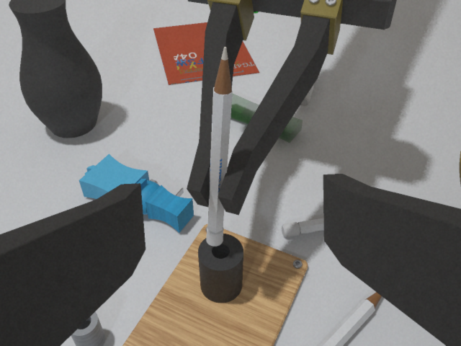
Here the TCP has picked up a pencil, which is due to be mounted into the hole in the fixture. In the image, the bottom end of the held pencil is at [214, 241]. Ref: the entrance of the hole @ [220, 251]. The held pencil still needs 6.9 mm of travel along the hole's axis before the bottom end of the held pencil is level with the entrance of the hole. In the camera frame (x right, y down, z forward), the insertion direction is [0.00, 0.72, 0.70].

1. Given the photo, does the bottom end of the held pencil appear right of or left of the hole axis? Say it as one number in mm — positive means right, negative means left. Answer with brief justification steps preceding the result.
Lower end at [214, 241], hole at [220, 251]
Gap along the axis ≈ 6.9 mm
Pushed straight in, it lands at [214, 249]
Its miss has a component of 6.0 px left
Scale that way ≈ 1.99 px/mm
Offset = 6.0 / 1.99 = 3.0 mm
So: -3.0
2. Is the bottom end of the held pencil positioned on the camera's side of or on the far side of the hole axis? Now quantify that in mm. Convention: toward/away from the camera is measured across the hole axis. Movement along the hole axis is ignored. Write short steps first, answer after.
Lower end at [214, 241], hole at [220, 251]
Gap along the axis ≈ 6.9 mm
Pushed straight in, it lands at [214, 249]
Its miss has a component of 1.7 px away from the camera
Scale that way ≈ 1.63 px/mm
Offset = 1.7 / 1.63 = 1.0 mm
So: 1.0 mm to the far side
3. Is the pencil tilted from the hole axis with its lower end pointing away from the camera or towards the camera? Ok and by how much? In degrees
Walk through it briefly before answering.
If it were straight, the pencil would be seen about 37° from end-on
It's seen about 43° from end-on
Its upper end leans 43 - 37 = 6° away from the camera, so its lower end points towards the camera
So: 6° towards
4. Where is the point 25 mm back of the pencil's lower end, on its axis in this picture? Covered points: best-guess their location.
[216, 204]
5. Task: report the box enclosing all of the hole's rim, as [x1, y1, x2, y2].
[211, 244, 229, 258]
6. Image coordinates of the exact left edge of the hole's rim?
[211, 251]
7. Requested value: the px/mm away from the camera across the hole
1.6
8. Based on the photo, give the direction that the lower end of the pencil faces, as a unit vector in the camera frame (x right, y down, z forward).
[-0.06, 0.78, 0.62]
